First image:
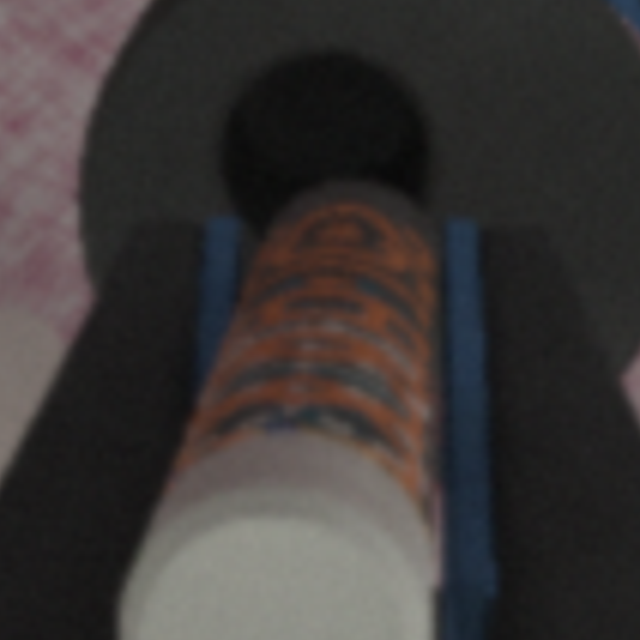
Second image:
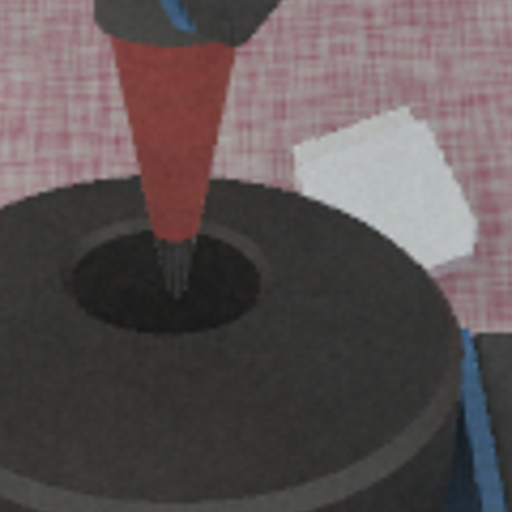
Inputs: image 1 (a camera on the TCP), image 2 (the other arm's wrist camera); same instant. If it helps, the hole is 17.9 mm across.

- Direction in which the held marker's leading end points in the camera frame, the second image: [0.00, 0.91, 0.42]
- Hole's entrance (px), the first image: (323, 159)
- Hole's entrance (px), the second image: (166, 271)
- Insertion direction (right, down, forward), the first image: [0.00, -0.13, 0.99]
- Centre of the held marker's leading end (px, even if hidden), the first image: (368, 191)
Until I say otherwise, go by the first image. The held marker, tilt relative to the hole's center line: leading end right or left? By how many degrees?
Right, 3.1°
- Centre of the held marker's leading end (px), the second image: (175, 294)
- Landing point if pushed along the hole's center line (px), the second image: (175, 299)
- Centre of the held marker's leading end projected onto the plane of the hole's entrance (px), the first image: (368, 190)
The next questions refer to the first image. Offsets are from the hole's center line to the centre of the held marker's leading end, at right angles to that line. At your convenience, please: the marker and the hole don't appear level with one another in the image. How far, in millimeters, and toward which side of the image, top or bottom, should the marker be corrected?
Toward the top, 2.7 mm
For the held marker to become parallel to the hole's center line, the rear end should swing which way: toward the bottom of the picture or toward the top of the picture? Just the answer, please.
Down
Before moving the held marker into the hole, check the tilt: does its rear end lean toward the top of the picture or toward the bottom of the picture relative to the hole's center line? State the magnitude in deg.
Up, 1.8°
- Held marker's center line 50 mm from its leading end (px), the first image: (331, 366)
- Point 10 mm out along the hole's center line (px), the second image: (167, 179)
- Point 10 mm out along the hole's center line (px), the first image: (322, 188)
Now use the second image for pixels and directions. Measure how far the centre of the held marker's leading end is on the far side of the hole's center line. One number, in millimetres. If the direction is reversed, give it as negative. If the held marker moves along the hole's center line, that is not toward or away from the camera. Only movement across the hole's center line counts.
-4.6
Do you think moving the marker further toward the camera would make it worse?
Yes
